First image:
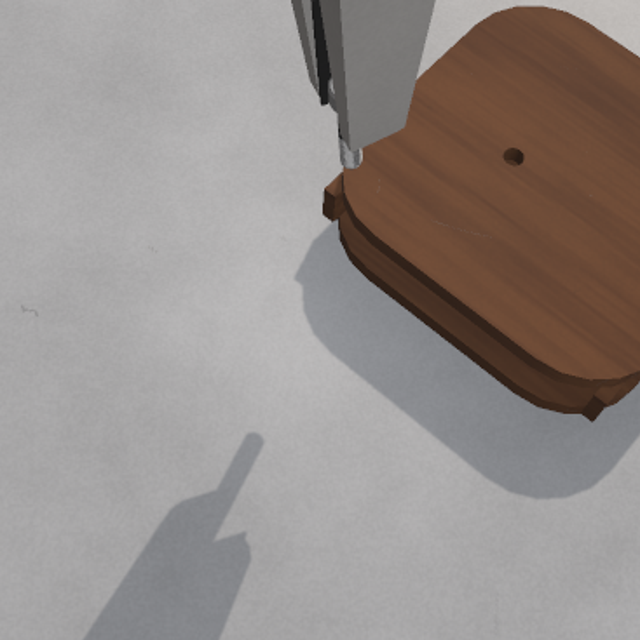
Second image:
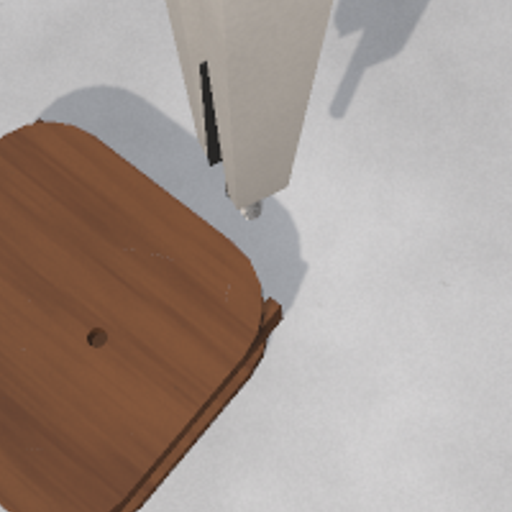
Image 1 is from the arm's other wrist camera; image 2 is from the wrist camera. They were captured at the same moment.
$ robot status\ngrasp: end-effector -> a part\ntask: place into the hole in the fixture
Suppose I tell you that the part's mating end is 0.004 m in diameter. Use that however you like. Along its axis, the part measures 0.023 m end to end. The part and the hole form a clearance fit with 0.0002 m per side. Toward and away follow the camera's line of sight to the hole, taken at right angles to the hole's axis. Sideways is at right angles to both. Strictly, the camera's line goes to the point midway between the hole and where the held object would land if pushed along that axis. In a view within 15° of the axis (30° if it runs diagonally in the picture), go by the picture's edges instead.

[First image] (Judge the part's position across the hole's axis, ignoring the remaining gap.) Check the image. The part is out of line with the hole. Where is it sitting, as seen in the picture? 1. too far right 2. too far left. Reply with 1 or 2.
2

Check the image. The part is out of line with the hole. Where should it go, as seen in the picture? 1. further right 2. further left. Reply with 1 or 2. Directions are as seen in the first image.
1

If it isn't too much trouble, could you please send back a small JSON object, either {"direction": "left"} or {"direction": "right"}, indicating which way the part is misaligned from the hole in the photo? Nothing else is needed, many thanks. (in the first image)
{"direction": "left"}

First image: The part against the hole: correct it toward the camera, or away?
away

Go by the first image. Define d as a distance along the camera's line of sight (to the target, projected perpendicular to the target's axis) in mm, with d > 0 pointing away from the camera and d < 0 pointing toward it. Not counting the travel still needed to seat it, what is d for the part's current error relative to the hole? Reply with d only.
-24.6

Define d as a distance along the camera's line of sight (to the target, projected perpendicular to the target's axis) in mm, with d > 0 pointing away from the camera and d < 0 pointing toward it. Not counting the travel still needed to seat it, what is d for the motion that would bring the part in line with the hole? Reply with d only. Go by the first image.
24.6
